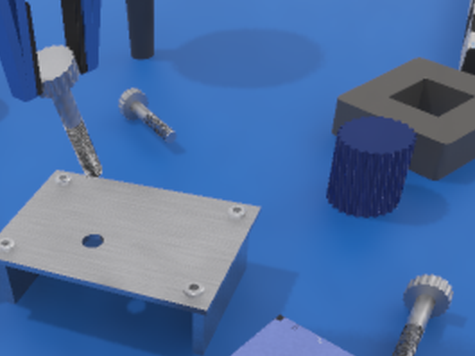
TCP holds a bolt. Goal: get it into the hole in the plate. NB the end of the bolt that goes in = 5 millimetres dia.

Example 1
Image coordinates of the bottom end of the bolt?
(94, 172)
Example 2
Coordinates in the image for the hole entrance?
(93, 240)
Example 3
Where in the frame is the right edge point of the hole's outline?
(104, 239)
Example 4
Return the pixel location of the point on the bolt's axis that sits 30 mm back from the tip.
(55, 80)
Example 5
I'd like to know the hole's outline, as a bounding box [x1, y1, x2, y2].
[81, 234, 104, 248]
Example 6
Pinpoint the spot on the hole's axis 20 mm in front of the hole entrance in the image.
(84, 180)
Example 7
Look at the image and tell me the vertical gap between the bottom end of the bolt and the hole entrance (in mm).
21 mm
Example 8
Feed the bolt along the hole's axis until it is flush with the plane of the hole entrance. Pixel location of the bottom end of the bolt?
(101, 235)
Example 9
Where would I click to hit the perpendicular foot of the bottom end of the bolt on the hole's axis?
(84, 178)
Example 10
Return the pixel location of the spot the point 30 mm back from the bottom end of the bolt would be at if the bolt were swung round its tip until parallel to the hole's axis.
(80, 59)
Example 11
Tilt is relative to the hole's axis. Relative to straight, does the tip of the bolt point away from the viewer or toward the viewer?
away
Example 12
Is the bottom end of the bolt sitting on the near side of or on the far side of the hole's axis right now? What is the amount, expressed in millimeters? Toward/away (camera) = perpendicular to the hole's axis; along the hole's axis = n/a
far side, 2 mm
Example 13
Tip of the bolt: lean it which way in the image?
Left
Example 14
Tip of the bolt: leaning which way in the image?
Right
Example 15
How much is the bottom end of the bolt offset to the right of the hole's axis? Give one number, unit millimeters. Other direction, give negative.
+3
